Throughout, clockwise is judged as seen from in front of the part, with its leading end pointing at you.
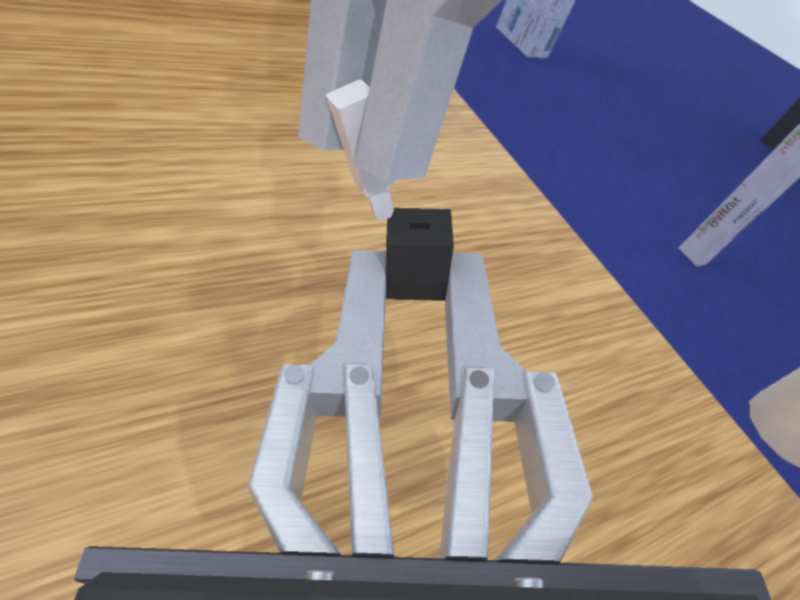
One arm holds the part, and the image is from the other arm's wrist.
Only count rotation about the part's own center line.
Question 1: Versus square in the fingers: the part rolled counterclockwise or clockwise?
Counterclockwise
